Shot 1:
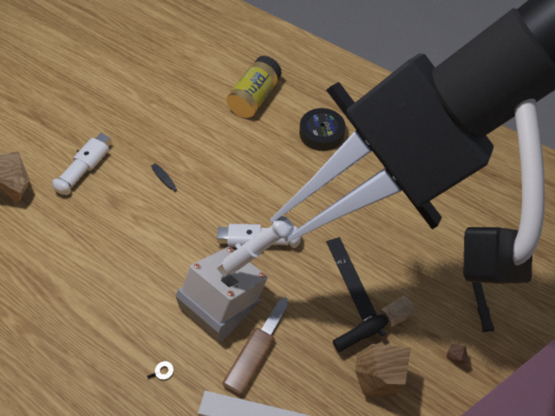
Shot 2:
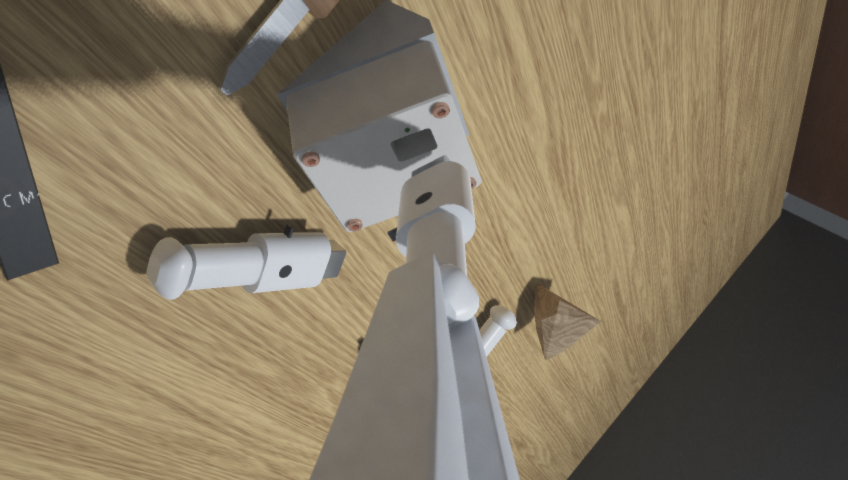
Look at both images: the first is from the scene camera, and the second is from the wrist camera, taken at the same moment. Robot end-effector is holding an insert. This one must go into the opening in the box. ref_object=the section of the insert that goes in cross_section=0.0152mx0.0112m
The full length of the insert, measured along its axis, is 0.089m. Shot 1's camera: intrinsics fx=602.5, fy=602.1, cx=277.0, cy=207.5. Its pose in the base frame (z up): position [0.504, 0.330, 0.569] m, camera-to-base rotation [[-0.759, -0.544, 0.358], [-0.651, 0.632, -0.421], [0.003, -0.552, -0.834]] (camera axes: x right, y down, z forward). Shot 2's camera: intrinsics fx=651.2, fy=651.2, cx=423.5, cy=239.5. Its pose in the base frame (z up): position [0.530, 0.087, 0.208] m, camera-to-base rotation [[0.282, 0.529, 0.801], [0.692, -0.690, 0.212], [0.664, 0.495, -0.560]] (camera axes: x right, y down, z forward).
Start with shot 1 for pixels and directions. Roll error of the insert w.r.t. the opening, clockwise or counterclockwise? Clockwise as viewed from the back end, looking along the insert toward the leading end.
counterclockwise
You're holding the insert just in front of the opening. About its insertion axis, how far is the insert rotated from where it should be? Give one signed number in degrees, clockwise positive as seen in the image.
-10.4°
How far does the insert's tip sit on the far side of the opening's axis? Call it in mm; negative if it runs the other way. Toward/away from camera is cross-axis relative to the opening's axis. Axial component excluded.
0.6
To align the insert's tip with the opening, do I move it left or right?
right
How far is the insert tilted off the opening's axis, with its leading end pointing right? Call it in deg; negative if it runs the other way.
-25.1
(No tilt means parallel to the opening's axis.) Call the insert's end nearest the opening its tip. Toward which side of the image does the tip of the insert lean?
Left
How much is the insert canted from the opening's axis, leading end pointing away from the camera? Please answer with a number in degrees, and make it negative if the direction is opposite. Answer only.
7.5
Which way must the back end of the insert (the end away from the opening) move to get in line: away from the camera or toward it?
Away from the camera
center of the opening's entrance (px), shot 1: (229, 281)
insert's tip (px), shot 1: (223, 269)
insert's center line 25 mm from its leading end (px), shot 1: (240, 257)
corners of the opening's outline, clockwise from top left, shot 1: (219, 280), (230, 274), (239, 281), (229, 287)
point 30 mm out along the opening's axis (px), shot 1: (239, 257)
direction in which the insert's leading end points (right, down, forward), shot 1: [-0.68, 0.50, 0.53]
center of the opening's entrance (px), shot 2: (414, 145)
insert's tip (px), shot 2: (435, 174)
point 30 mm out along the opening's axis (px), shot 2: (431, 204)
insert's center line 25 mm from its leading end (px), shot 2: (435, 204)
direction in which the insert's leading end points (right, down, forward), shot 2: [0.01, -0.50, 0.87]
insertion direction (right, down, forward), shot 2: [-0.21, -0.78, 0.59]
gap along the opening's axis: 9.7 mm
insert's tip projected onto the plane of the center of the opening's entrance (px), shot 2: (429, 156)
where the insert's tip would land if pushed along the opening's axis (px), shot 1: (220, 277)
